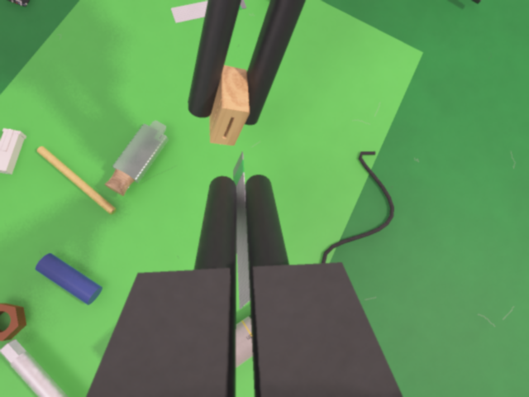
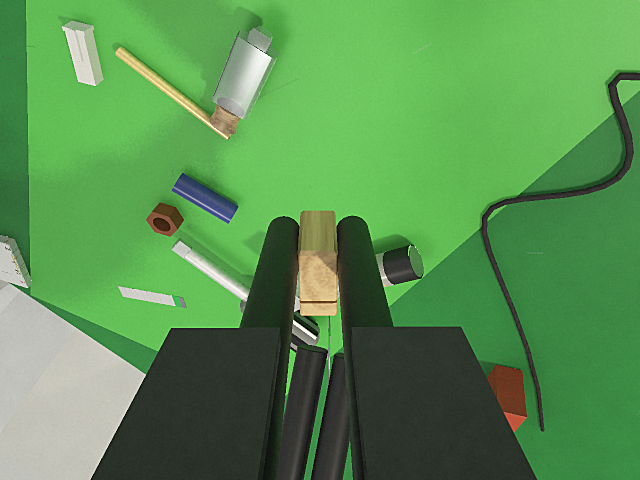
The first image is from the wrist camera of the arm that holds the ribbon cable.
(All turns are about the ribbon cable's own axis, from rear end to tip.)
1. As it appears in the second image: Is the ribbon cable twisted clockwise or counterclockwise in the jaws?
Counterclockwise
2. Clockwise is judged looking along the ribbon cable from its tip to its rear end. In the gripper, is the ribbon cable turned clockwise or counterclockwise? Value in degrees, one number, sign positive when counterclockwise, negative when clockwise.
18
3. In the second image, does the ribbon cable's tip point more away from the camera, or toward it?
Toward
